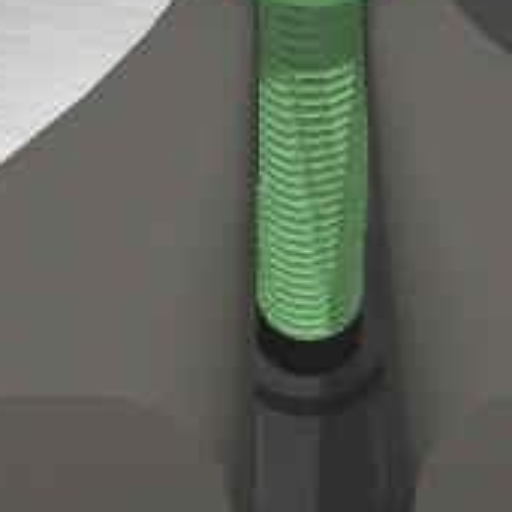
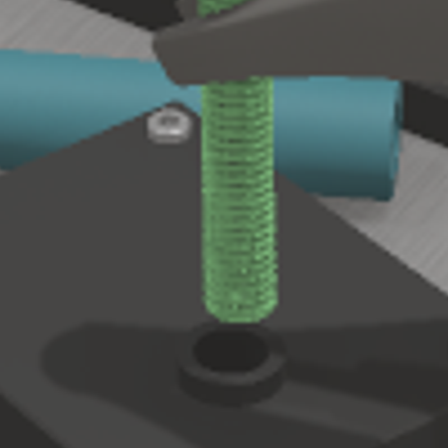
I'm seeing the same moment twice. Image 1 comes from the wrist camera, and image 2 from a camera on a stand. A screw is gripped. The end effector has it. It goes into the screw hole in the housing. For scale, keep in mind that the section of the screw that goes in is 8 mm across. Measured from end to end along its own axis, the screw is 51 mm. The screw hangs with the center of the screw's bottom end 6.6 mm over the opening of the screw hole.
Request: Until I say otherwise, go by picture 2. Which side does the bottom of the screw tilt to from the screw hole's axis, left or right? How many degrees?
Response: Right, 1°
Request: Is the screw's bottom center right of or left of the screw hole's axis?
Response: Right
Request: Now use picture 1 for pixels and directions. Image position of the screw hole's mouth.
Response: (308, 327)
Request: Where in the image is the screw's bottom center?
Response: (309, 296)
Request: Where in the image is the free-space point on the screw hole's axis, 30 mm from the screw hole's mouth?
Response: (305, 111)
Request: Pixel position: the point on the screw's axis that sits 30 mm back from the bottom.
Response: (310, 59)
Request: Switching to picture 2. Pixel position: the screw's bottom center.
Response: (240, 304)
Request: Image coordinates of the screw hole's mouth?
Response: (230, 351)
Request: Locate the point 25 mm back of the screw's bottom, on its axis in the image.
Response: (237, 113)
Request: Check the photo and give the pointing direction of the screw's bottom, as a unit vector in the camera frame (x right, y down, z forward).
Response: [0.05, 0.84, 0.53]
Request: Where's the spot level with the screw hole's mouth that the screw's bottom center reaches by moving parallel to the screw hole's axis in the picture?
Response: (239, 352)
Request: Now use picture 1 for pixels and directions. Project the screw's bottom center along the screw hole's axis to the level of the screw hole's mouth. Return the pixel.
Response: (310, 339)
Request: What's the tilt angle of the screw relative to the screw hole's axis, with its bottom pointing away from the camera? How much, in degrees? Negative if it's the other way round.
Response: -1
